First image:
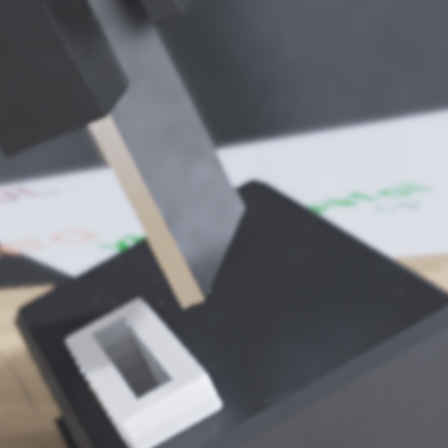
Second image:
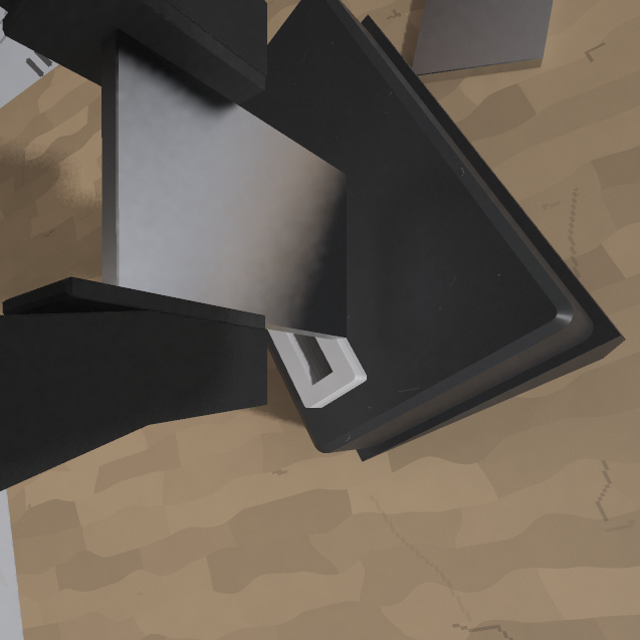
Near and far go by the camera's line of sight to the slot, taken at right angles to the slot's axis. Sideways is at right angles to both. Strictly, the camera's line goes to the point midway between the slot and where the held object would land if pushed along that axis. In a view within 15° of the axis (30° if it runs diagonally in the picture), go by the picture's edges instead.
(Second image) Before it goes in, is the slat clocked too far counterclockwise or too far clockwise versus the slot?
clockwise

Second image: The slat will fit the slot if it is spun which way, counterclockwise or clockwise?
counterclockwise

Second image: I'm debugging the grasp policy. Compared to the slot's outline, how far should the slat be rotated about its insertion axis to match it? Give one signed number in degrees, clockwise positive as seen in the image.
-29°

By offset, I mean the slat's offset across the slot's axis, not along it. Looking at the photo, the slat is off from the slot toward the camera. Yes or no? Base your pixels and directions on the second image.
Yes

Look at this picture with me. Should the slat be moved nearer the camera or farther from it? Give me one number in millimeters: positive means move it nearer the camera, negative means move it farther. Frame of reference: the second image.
-11 mm

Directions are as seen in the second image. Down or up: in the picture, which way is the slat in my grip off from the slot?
up
